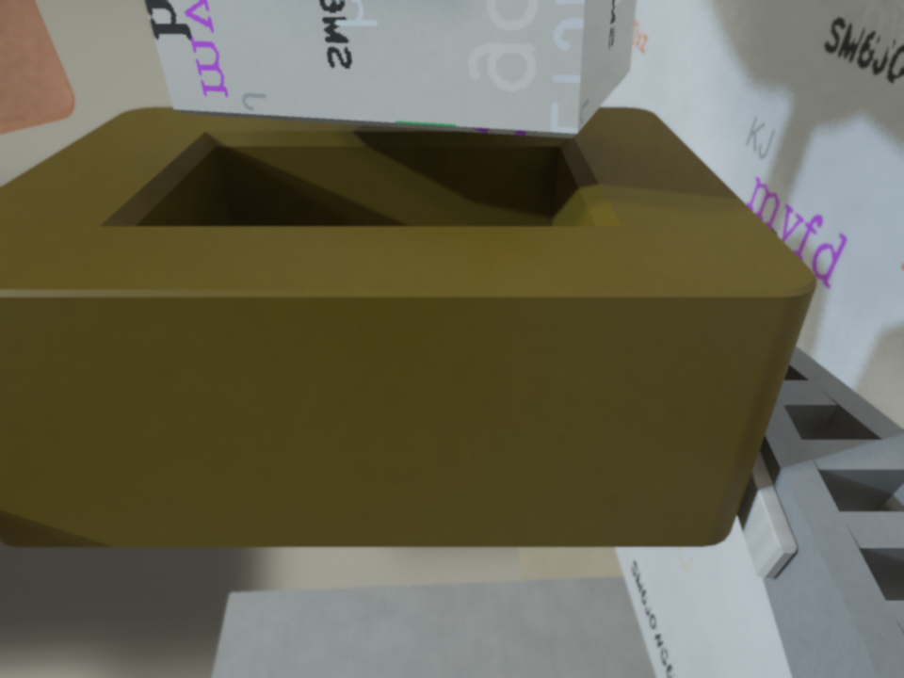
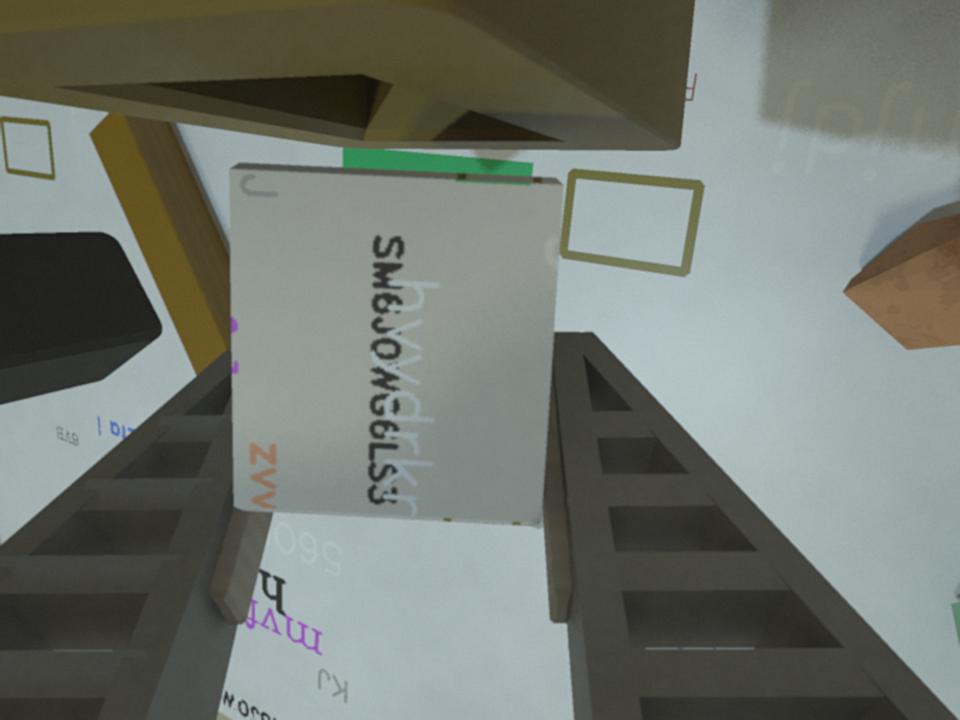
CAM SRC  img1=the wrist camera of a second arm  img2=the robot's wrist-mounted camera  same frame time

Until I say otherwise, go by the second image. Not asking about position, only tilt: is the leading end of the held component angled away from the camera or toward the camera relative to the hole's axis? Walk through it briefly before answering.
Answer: Leading end at (424, 188)
30 mm back along its center line: (415, 443)
If it were straight, that would be at (419, 439)
The difference has a component of 3.8 px toward the camera
At about 2.78 px/mm, that's 3.8 / 2.78 = 1.4 mm
Its tail end leans asin(1.4 / 30) = 3° that way, so its leading end points away from the camera
Final answer: away
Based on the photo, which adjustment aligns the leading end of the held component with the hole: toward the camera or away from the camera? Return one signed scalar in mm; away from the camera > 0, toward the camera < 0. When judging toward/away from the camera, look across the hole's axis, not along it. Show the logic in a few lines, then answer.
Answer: The second image: leading end at (424, 188), hole at (362, 120)
The first image: leading end at (411, 94), hole at (376, 170)
Let g be the gap along the axis, d the offset away from the second image's camera, and s the offset to the right in the second image
s ≈ 6.8 mm
In the second image it looks 7.0 mm out along the axis: 0.99 g + 0.1 d = 7.0
In the first image it looks 4.5 mm across the axis (right is positive): 0.8 d + 0.6 s = 4.5
Solving: g = 7.0 mm, d = 0.5 mm
Final answer: -0.5
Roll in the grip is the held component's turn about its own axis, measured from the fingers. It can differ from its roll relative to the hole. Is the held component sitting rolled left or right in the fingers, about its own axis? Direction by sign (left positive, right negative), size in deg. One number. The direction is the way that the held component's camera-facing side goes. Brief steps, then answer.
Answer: Across its leading end, its midline runs from (309, 182) to (539, 194)
Square in the fingers, that would run from (309, 182) to (539, 194)
So it's rolled about 0°
Final answer: 0
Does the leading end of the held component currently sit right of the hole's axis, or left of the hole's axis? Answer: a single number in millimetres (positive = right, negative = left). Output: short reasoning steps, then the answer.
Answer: Leading end at (424, 188), hole at (362, 120)
Gap along the axis ≈ 7.0 mm
Pushed straight in, it lands at (425, 123)
Its miss has a component of 62.6 px right
Scale that way ≈ 9.16 px/mm
Offset = 62.6 / 9.16 = 6.8 mm
Final answer: +6.8
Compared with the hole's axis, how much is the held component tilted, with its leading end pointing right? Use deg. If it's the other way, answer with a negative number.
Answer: +1
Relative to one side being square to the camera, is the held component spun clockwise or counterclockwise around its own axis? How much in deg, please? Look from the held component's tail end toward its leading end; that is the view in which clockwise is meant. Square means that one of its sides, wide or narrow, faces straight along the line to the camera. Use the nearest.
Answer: counterclockwise, 6°
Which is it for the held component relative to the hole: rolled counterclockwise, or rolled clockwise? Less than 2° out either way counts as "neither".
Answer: clockwise
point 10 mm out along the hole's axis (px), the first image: (370, 77)
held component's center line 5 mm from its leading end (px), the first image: (407, 47)
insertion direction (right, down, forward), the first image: [0.00, 0.84, 0.55]
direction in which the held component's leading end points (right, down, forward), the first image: [0.05, 0.84, 0.54]
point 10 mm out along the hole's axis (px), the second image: (362, 213)
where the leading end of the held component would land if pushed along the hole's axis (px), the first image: (413, 154)
